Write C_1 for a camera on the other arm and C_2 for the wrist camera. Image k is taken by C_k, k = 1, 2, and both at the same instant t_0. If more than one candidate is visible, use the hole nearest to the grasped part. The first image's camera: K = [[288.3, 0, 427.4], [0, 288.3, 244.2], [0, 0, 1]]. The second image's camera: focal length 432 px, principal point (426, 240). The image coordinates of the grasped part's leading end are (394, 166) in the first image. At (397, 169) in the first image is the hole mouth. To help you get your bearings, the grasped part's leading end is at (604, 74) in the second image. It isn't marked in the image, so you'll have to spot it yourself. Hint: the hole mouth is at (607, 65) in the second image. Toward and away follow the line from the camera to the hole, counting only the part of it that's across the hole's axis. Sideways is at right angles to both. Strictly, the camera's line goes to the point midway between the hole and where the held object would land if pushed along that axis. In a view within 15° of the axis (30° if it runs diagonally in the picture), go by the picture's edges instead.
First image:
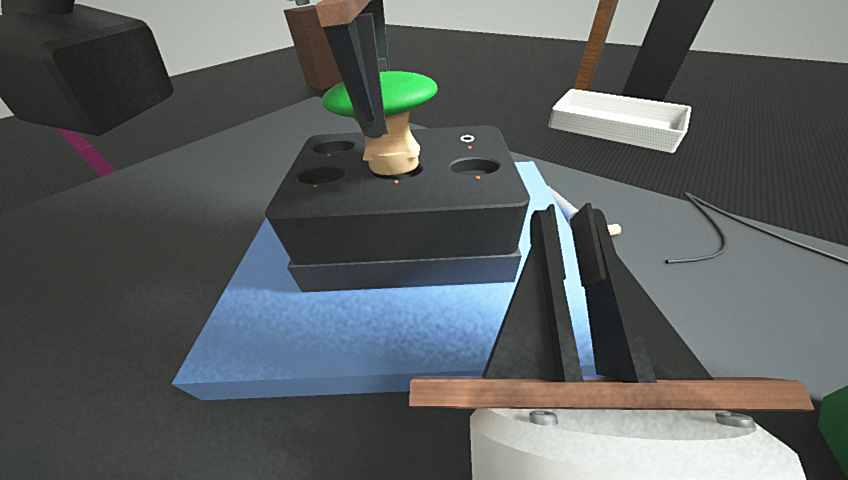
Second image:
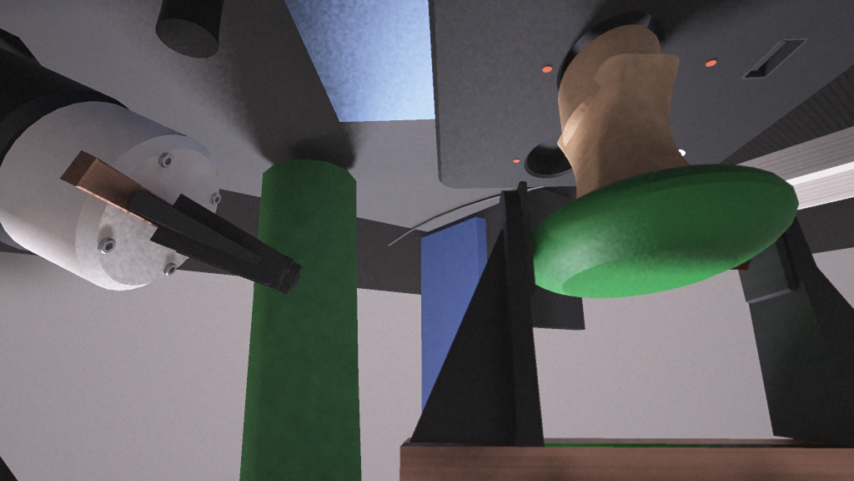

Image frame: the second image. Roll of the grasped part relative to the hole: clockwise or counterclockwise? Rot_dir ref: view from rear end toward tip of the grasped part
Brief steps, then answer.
Across its tip, its midline runs from (564, 73) to (643, 75)
Matched to the hole, that would run from (563, 75) to (644, 73)
So it's rolled about 4° clockwise
Final answer: clockwise

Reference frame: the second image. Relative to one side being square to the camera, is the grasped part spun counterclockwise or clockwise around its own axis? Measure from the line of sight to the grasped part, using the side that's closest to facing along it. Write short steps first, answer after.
Across its tip, its midline runs from (564, 73) to (643, 75)
Square to the camera, that would run from (563, 86) to (648, 61)
So it's rolled about 28° clockwise
Final answer: clockwise

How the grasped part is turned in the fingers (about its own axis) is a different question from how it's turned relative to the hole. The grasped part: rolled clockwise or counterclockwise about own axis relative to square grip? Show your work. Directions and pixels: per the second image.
Across its tip, its midline runs from (564, 73) to (643, 75)
Square in the fingers, that would run from (563, 76) to (645, 72)
So it's rolled about 5° clockwise
Final answer: clockwise

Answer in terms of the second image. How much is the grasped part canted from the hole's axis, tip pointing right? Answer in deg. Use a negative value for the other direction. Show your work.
Tip at (604, 74)
30 mm back along its center line: (624, 198)
If it were straight, that would be at (621, 201)
The difference has a component of 3.9 px right
At about 5.48 px/mm, that's 3.9 / 5.48 = 0.7 mm
Its rear end leans asin(0.7 / 30) = 1° that way, so its tip points left
Final answer: -1

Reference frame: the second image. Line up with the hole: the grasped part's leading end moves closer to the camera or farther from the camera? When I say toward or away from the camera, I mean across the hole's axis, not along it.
farther

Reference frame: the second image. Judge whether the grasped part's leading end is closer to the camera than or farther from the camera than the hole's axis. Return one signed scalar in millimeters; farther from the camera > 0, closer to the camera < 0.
-1.9

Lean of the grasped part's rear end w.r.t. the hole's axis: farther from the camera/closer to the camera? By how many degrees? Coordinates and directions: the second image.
3° closer

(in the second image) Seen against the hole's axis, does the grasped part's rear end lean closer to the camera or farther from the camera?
closer
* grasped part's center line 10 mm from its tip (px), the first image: (391, 150)
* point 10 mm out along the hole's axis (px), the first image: (395, 154)
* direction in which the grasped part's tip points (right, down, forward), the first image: [0.11, 0.70, 0.71]
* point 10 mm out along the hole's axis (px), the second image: (612, 104)
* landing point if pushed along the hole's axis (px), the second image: (602, 61)
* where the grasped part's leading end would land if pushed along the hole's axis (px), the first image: (395, 171)

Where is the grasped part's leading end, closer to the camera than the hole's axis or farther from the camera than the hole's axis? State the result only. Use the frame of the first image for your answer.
closer

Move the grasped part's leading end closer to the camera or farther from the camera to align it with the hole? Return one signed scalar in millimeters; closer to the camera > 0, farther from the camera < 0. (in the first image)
-1.3
